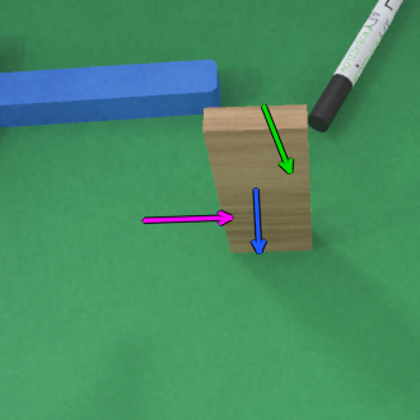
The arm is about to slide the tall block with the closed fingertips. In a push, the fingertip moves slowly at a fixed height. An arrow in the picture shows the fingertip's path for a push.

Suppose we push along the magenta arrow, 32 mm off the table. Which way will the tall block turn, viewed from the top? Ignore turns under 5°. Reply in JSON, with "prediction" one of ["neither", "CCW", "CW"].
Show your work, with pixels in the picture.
The push goes from [144, 220] to [230, 217].
In the picture, it goes mostly right.
The center of mass is at [264, 187]. Projected to the push's height, it's at [268, 216].
The push's line passes through the center of mass.
Pushing right, through the center of mass, slides it with almost no turn.
Answer: {"prediction": "neither"}
